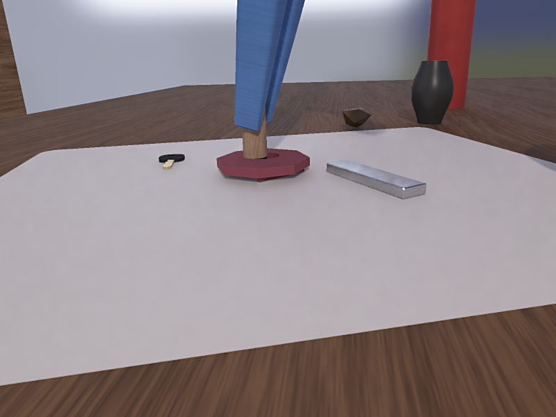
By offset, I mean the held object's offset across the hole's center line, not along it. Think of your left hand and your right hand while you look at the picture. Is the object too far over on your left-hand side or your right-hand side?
It's too far over on the left-hand side.
